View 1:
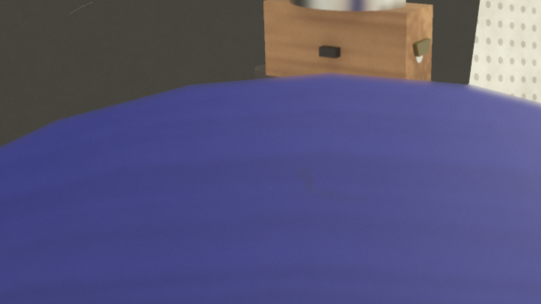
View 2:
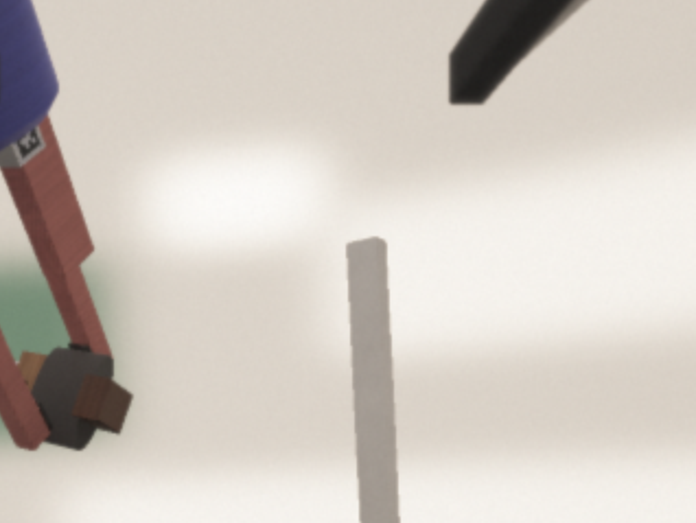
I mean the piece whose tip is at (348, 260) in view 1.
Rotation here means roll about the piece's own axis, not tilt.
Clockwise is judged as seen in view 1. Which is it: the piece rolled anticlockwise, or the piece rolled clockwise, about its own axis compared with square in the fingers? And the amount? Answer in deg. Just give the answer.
28.4 degrees clockwise
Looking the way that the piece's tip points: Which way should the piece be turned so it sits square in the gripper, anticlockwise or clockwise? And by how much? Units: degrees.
28.4 degrees anticlockwise
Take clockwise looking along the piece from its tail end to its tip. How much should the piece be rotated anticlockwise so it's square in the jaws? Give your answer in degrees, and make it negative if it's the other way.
28.4
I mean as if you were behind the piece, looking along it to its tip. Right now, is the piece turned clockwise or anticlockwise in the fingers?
clockwise
